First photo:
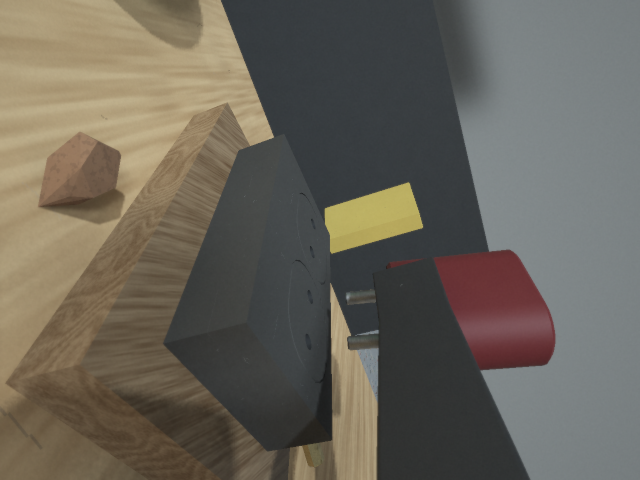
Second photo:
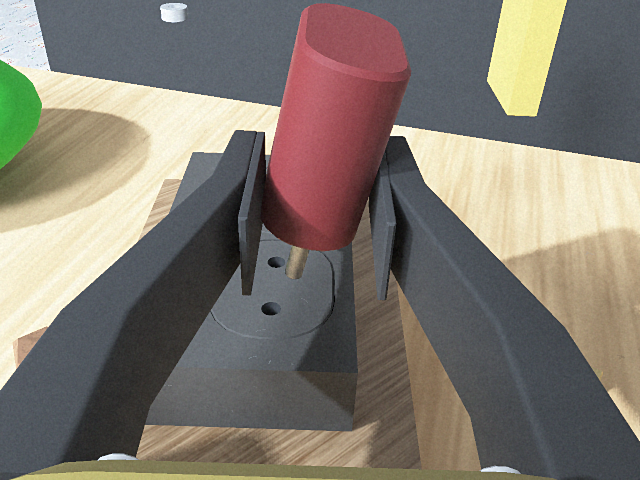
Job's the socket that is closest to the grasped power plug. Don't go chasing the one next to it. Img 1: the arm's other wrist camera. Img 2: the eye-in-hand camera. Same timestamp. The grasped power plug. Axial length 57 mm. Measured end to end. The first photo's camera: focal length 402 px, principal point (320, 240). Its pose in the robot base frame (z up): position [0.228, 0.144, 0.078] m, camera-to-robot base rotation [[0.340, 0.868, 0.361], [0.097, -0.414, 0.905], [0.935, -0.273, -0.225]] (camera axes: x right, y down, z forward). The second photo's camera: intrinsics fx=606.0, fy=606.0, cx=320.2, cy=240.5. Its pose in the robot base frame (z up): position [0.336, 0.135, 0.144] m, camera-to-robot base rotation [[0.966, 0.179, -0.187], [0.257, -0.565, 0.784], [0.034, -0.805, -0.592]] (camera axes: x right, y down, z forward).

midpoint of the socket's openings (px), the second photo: (273, 284)
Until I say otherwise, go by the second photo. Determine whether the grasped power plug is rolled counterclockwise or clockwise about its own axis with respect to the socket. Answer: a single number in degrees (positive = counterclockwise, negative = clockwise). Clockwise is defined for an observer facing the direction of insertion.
0
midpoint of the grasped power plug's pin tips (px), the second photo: (294, 251)
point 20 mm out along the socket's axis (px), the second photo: (272, 222)
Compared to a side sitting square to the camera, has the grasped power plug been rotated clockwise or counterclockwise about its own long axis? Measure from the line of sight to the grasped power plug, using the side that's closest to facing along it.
counterclockwise
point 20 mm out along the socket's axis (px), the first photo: (368, 303)
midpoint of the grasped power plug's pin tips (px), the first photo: (346, 319)
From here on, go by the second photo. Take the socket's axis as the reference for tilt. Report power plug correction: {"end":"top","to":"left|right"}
{"end":"top","to":"left"}
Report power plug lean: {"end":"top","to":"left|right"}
{"end":"top","to":"right"}
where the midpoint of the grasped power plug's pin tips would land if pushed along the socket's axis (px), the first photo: (315, 327)
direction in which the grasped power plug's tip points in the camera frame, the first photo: [-0.99, 0.11, 0.10]
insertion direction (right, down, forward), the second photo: [-0.03, 0.81, 0.59]
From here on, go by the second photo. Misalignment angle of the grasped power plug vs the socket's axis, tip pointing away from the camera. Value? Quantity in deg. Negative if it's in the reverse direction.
1
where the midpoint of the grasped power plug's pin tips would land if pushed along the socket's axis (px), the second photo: (294, 283)
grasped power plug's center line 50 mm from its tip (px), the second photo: (346, 66)
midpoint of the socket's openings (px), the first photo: (309, 318)
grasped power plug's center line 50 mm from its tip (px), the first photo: (504, 305)
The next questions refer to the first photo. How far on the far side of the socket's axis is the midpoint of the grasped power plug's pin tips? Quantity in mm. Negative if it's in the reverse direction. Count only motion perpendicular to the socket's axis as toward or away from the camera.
4
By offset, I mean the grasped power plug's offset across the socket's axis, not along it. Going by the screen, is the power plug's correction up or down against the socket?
The correction is up on the screen.
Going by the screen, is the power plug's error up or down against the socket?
The error is down on the screen.
